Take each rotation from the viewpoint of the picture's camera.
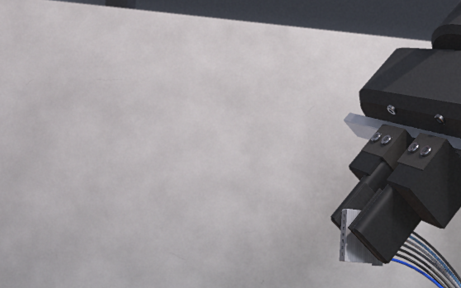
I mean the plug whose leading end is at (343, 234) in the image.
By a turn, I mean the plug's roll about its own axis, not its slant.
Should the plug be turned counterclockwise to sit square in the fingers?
No
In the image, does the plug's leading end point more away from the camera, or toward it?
Toward
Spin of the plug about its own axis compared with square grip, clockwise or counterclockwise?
Counterclockwise
